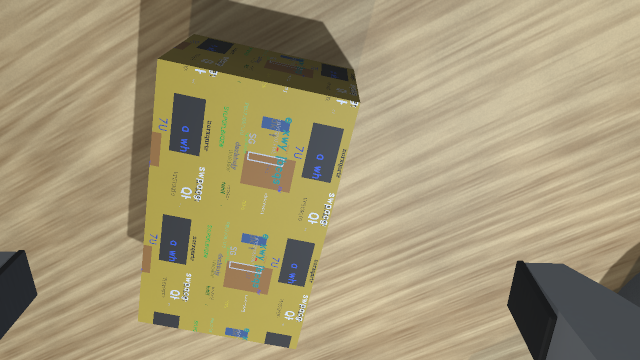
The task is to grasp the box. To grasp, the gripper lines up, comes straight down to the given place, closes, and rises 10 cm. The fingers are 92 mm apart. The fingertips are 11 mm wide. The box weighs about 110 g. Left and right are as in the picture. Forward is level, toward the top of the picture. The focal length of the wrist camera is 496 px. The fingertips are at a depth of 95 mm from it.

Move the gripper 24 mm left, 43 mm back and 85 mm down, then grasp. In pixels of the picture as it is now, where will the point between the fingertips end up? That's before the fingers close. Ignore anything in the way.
[235, 232]

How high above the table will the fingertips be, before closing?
60 mm

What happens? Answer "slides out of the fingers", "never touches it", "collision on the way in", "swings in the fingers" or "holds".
never touches it
